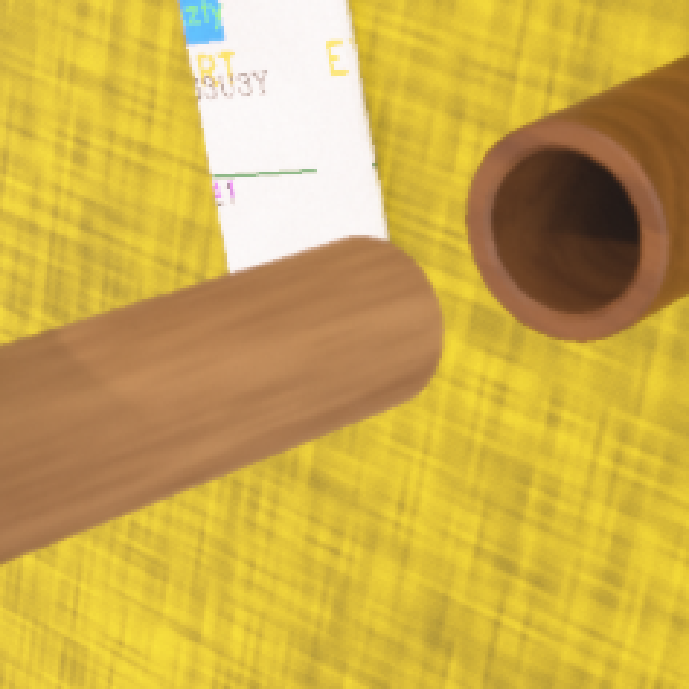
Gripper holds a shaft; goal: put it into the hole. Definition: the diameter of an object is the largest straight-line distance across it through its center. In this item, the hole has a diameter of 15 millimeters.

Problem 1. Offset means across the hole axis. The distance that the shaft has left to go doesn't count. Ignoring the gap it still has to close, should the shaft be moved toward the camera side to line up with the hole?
Yes
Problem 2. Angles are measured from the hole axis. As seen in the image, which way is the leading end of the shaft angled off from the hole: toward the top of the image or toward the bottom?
bottom
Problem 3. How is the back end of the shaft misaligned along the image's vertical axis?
Tilted up
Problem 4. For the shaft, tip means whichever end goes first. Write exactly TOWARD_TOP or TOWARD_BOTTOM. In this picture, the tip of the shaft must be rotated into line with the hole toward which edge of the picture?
TOWARD_TOP
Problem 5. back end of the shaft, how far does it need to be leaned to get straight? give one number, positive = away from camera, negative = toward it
+2°
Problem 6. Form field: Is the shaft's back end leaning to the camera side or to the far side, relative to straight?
The back end leans 2° to the camera side.
